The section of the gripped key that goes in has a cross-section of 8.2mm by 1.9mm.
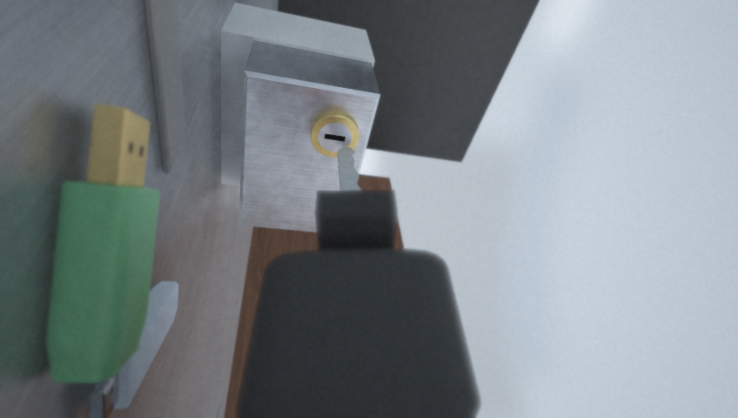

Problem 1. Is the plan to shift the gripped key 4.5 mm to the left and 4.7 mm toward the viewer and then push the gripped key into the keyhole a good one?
Yes. It's already straight, so go ahead.
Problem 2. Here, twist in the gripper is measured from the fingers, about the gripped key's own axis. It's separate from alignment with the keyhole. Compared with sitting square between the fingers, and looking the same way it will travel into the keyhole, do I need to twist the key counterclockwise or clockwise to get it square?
counterclockwise
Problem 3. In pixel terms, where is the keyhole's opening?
(334, 137)
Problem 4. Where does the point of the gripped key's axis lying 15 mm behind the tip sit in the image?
(348, 169)
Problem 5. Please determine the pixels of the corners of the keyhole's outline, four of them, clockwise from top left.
(325, 133), (345, 136), (344, 141), (324, 138)
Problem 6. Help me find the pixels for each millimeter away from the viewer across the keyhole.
2.1
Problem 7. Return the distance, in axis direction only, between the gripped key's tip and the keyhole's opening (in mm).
2.2
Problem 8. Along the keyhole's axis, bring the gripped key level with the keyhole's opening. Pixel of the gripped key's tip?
(346, 146)
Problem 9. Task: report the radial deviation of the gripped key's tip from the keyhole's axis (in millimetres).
6.5
